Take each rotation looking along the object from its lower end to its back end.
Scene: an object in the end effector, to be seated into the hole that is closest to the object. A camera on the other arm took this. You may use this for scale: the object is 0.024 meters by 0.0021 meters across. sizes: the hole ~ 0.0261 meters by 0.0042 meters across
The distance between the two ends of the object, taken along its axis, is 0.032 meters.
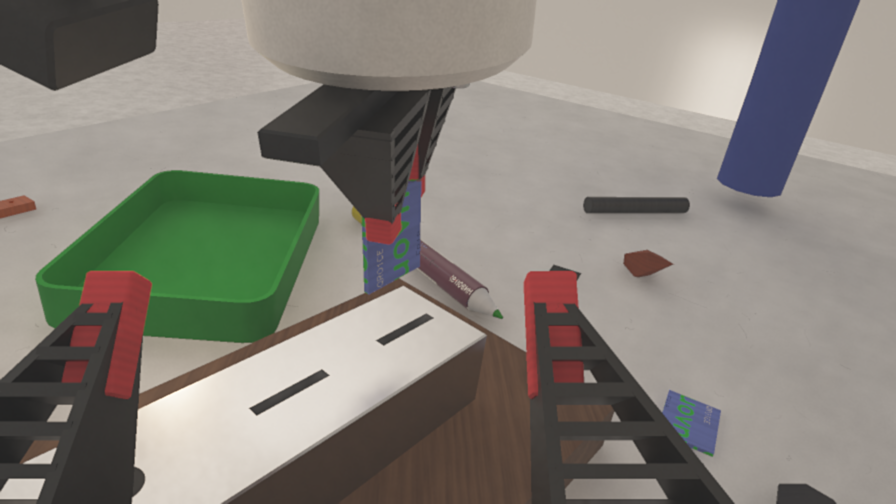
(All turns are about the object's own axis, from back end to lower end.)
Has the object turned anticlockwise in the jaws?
Yes

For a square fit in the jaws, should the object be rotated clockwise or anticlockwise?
Clockwise
